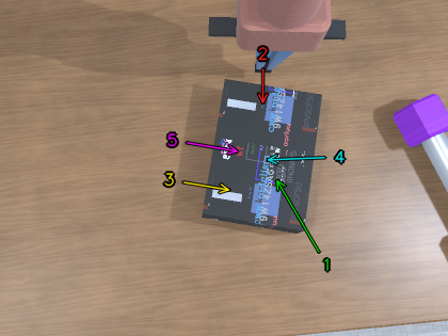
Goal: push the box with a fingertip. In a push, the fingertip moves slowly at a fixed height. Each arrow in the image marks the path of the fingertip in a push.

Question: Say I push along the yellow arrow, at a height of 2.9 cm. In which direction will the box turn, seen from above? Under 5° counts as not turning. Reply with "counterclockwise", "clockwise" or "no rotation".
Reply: counterclockwise

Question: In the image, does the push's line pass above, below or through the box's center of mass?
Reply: Below it

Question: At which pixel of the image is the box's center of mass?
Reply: (261, 156)

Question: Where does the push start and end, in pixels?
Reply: From (183, 182) to (228, 189)
